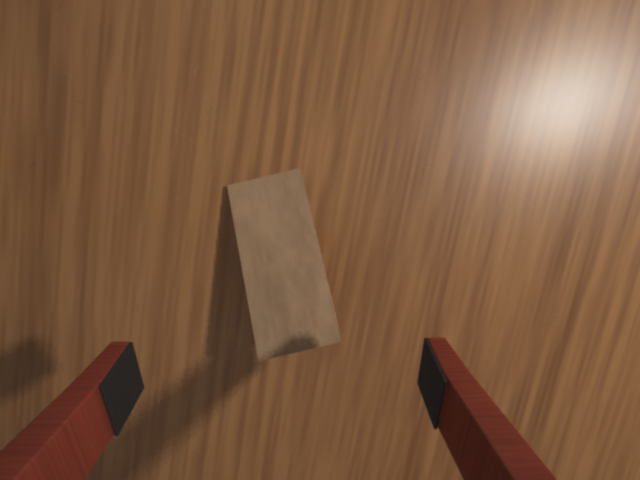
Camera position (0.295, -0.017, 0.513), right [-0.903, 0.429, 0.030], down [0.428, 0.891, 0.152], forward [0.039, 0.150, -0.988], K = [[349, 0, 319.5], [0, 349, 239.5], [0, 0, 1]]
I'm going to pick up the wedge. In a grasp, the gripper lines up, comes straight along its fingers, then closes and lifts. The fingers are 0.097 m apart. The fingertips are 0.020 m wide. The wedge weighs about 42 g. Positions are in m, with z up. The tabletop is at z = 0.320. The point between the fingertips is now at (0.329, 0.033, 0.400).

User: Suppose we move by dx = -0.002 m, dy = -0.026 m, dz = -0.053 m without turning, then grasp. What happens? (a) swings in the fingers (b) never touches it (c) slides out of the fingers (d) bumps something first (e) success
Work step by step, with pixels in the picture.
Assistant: Open fingertips: (168, 261) and (369, 260)
Their height above the table: 0.027 m
Way in: clear.
The fingers overlap it by 0.002 m from their tips.
They meet a corner or a slope.
That's too steep for friction to hold.
Answer: c

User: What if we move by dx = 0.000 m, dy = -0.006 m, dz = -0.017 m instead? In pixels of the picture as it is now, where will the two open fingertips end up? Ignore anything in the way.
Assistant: (151, 329) and (400, 326)

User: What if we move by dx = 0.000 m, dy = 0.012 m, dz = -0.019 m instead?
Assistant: (177, 367) and (417, 363)

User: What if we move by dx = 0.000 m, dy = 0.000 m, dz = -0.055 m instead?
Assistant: (192, 309) and (386, 307)

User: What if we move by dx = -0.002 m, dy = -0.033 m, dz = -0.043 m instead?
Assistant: (152, 252) and (366, 251)

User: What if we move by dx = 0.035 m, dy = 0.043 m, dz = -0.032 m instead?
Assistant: (152, 439) and (364, 435)

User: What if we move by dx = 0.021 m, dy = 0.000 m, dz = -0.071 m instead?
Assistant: (168, 315) and (346, 313)

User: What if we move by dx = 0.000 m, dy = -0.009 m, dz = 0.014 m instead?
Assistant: (100, 362) and (422, 357)

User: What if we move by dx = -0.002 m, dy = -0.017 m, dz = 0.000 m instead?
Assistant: (118, 321) and (406, 317)
